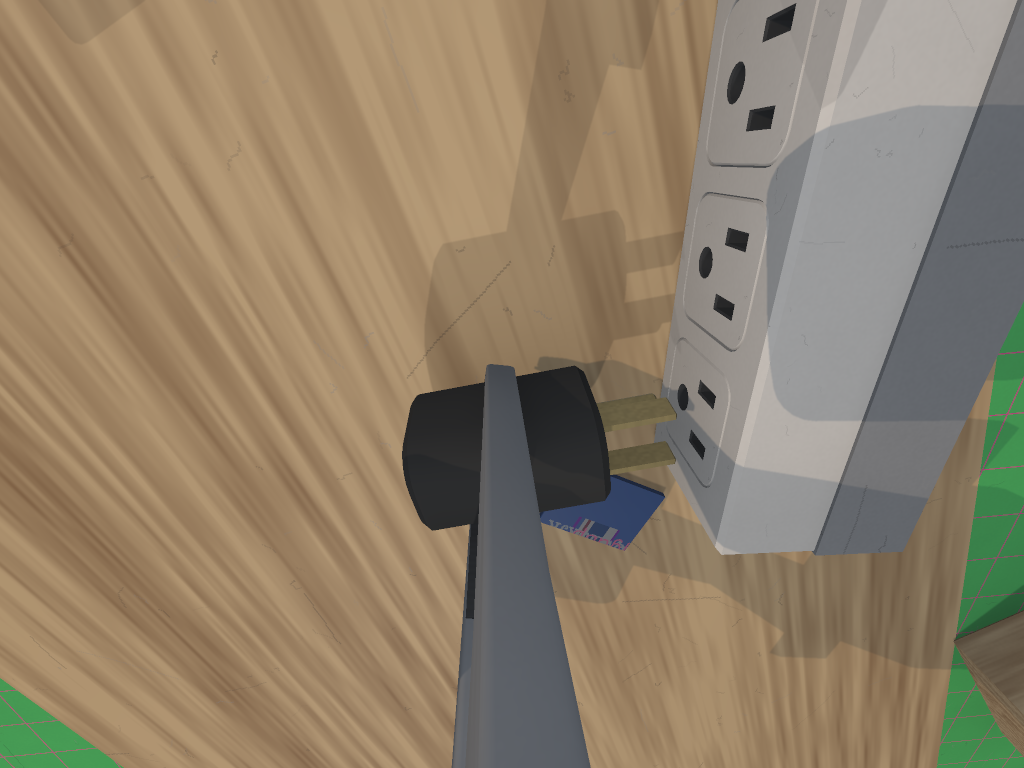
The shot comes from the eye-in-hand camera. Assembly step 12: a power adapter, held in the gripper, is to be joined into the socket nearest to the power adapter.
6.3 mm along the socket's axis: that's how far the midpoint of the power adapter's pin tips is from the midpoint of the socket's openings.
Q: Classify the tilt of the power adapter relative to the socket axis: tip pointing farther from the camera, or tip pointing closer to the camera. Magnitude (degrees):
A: 5° closer

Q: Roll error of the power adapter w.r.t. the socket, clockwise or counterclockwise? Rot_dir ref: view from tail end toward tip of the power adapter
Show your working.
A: Across its tip, its midline runs from (663, 440) to (664, 391)
Matched to the socket, that would run from (665, 442) to (662, 389)
So it's rolled about 7° clockwise
Answer: clockwise

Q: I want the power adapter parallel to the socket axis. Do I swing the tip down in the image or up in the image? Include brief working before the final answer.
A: Tip at (664, 416)
50 mm back along its center line: (452, 454)
If it were straight, that would be at (447, 424)
The difference has a component of 31.6 px down in the image
At about 4.34 px/mm, that's 31.6 / 4.34 = 7.3 mm
Its tail end leans asin(7.3 / 50) = 8° that way, so its tip points up in the image
Answer: down

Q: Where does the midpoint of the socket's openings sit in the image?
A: (692, 408)

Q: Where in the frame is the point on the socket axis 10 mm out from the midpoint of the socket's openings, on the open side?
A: (649, 410)

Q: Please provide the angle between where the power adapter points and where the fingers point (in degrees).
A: 88

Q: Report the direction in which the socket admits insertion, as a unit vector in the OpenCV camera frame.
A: [1.00, -0.03, 0.04]

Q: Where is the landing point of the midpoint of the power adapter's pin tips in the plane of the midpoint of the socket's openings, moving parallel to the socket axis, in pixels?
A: (690, 416)
